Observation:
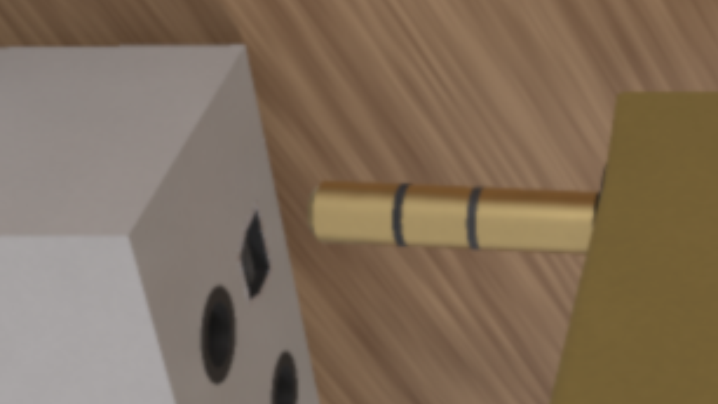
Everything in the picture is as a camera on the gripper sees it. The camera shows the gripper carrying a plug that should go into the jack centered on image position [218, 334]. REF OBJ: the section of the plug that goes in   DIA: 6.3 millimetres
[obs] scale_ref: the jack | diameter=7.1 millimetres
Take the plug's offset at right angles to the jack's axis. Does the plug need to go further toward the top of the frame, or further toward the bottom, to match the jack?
Further toward the bottom

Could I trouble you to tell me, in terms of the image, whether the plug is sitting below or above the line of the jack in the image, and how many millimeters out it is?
Above, 13 mm

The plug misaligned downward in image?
No

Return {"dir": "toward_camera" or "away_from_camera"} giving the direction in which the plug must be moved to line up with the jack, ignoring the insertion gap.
{"dir": "away_from_camera"}

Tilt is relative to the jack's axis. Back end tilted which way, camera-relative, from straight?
Toward the camera.

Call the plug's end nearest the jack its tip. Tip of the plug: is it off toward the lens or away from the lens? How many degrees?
Away from the lens, 4°

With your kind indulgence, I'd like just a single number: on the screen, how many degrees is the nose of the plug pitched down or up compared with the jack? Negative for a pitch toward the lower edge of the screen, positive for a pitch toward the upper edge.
+3°
